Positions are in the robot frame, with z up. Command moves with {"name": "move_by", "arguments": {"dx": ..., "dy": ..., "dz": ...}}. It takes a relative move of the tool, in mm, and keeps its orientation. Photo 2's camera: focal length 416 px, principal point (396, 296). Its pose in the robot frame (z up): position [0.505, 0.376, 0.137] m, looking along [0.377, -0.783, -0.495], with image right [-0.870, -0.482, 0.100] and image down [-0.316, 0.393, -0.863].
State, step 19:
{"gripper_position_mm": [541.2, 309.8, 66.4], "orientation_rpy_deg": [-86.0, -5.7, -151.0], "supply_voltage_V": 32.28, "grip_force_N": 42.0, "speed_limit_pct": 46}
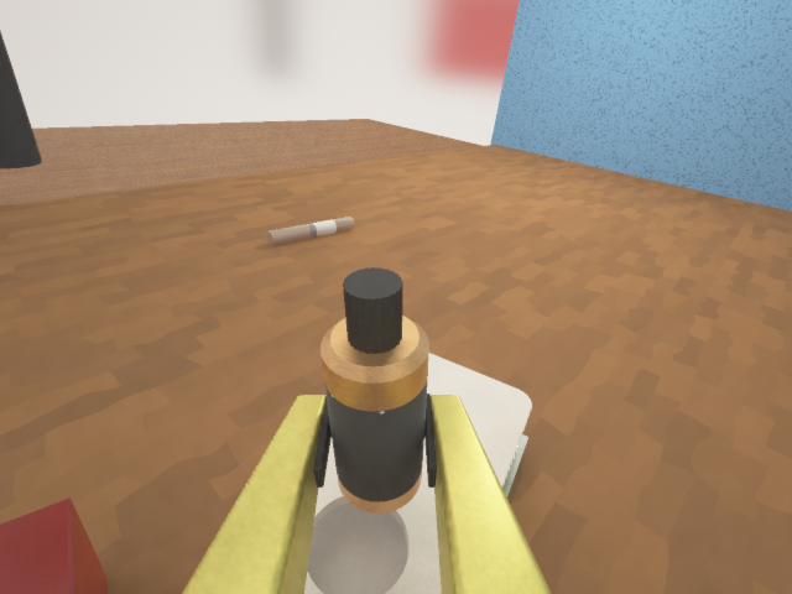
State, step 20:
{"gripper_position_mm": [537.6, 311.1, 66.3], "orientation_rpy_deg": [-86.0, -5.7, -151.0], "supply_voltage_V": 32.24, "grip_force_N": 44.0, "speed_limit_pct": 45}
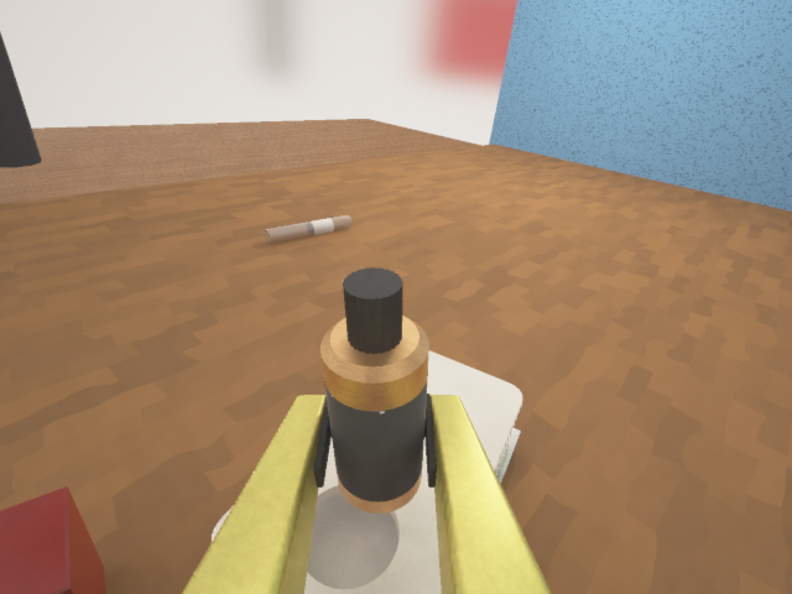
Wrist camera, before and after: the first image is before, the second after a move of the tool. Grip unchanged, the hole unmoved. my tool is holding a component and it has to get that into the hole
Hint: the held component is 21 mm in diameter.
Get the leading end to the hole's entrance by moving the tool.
{"name": "move_by", "arguments": {"dx": 4.2, "dy": 6.5, "dz": -17.9}}
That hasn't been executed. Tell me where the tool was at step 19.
[541.2, 309.8, 66.4]
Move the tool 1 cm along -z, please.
{"name": "move_by", "arguments": {"dx": 0.0, "dy": 0.0, "dz": -10.0}}
